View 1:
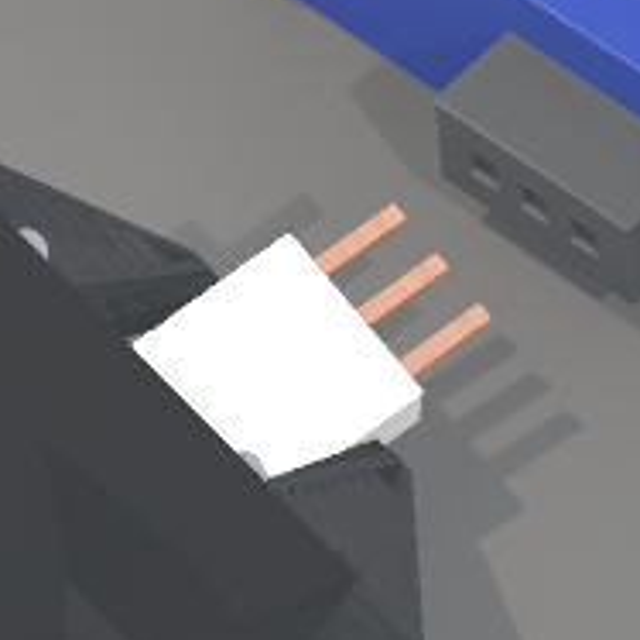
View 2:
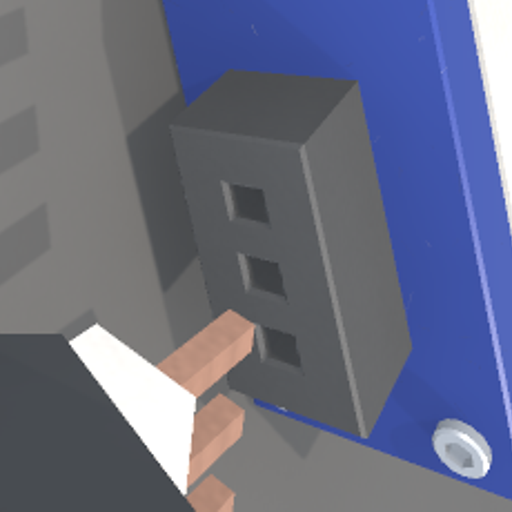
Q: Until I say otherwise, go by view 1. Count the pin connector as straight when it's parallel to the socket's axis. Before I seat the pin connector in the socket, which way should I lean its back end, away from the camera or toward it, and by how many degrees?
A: Toward the camera, by 8 degrees.

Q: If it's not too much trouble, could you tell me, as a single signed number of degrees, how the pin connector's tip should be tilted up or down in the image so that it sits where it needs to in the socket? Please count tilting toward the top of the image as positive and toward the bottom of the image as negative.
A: +7°

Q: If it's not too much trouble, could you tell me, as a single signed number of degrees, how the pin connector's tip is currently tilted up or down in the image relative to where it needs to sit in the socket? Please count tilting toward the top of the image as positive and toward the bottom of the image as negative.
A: -7°

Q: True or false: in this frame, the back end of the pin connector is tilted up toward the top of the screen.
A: True

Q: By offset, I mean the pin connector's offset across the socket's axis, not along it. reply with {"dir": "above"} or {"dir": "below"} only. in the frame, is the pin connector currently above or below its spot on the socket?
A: {"dir": "above"}

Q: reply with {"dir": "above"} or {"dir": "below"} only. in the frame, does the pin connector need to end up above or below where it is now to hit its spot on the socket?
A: {"dir": "below"}

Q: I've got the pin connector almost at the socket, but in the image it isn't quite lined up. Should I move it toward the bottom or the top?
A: bottom

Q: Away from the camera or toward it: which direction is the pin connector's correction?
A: Away from the camera.

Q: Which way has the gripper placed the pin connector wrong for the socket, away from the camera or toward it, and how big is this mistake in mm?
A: Toward the camera, 5 mm.
